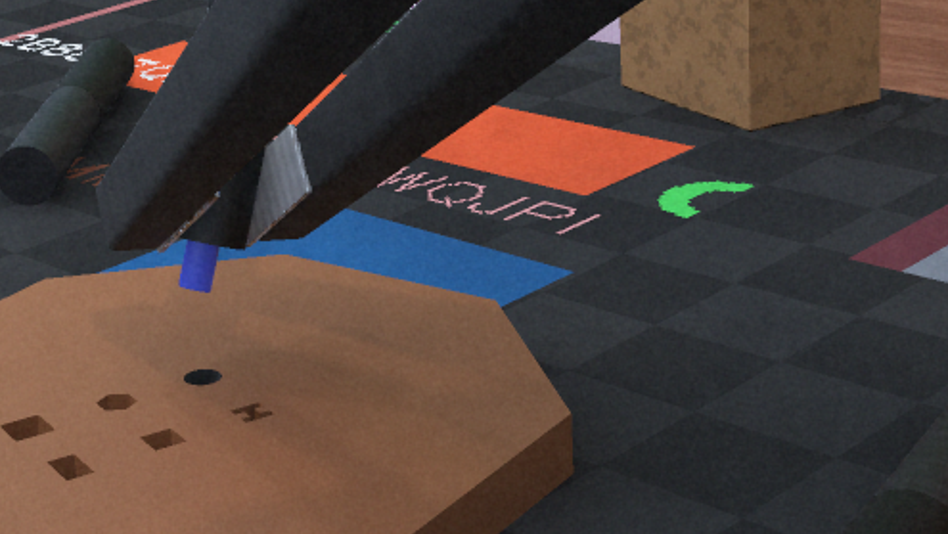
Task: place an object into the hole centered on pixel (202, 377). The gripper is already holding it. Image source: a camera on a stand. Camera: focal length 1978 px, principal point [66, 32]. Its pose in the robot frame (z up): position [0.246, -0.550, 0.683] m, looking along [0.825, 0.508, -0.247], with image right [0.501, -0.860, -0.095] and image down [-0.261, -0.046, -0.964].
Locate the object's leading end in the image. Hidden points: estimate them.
[194, 289]

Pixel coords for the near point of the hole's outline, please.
[203, 385]

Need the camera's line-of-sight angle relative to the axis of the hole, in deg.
66

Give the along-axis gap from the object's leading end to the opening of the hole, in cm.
0.8

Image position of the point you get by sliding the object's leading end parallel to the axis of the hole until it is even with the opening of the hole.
[199, 350]

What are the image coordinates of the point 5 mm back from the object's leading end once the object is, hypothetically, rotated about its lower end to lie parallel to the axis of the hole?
[191, 249]

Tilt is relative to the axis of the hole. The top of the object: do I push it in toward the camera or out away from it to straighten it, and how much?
In toward the camera, 18 degrees

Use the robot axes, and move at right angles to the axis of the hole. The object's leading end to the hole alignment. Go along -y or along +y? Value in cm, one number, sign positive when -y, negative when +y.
0.4

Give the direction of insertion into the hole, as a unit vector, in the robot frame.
[0.00, 0.00, -1.00]

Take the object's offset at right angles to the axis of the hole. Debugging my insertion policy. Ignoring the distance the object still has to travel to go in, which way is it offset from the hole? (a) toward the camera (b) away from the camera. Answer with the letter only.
b

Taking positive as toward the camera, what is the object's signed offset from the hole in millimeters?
-8 mm

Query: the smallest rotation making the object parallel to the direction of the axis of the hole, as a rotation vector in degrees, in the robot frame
[-6, -23, 0]

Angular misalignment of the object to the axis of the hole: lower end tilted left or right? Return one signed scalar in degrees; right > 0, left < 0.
-16

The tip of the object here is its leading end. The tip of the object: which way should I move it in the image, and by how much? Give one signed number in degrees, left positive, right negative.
-16°

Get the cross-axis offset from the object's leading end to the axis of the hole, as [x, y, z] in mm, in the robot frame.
[-6.7, -3.8, 0.0]
